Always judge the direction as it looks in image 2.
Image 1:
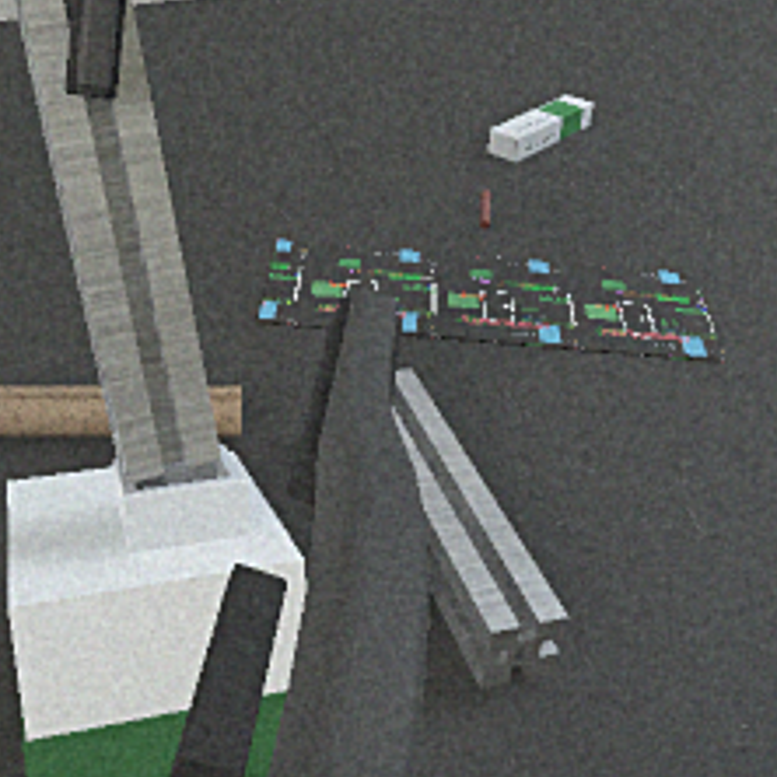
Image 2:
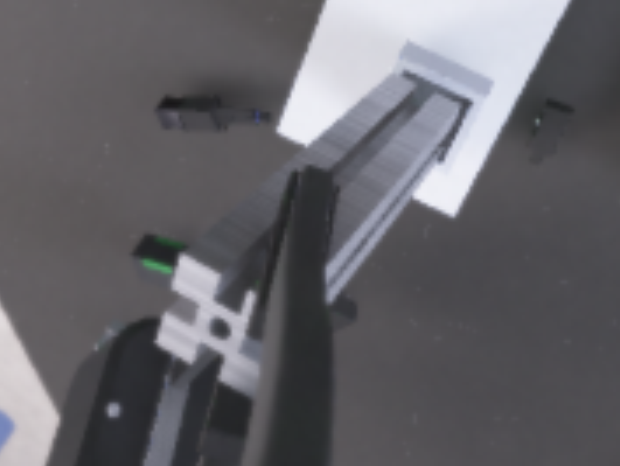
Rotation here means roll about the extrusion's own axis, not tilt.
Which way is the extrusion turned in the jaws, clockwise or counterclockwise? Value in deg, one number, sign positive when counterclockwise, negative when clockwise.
3
